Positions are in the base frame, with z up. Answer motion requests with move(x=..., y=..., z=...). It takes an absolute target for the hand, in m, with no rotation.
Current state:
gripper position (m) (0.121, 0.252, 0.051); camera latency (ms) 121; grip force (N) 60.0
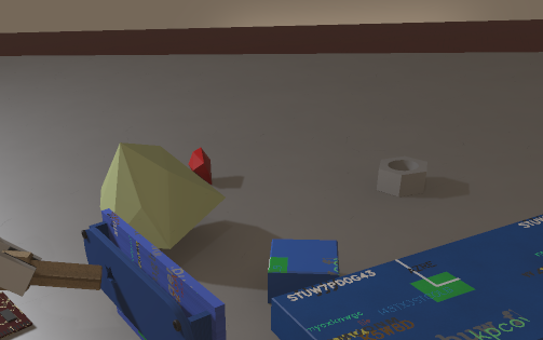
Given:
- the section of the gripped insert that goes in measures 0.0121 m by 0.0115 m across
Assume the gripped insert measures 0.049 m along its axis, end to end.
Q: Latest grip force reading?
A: 60.0 N
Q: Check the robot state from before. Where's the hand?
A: (0.121, 0.252, 0.051)
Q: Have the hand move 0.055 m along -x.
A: move(x=0.066, y=0.252, z=0.051)
